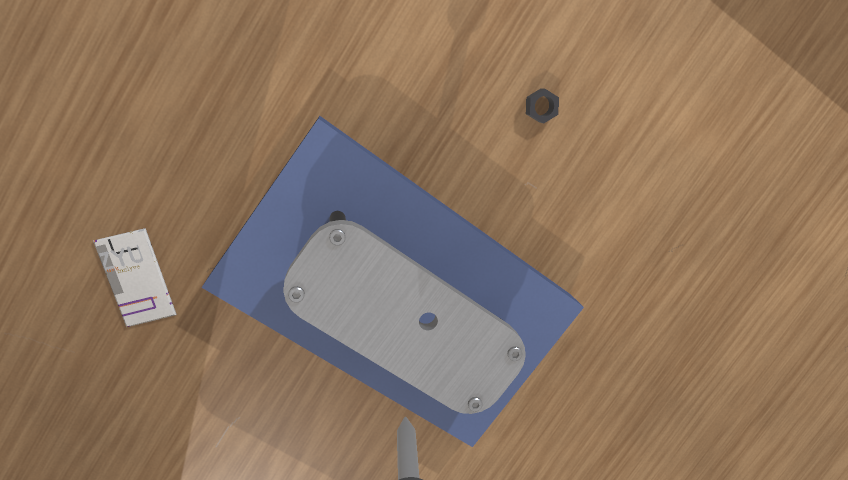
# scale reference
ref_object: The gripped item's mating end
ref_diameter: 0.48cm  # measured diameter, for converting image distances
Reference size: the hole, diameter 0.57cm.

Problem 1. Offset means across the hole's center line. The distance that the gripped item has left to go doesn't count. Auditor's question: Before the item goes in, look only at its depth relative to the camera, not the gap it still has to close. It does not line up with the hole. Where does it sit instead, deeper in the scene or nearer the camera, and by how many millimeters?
Deeper in the scene, 14.8 mm

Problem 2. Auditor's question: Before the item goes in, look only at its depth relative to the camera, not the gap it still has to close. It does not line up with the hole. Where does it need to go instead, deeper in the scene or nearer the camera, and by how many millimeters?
Nearer the camera, 14.8 mm

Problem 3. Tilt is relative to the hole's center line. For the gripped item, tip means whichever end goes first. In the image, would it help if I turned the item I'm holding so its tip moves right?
No

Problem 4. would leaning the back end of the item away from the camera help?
yes

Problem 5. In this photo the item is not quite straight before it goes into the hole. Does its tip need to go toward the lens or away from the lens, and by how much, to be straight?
Toward the lens, 2°

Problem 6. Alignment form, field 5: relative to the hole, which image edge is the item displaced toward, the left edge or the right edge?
Left edge

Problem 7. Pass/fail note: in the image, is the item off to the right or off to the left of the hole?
Off to the left
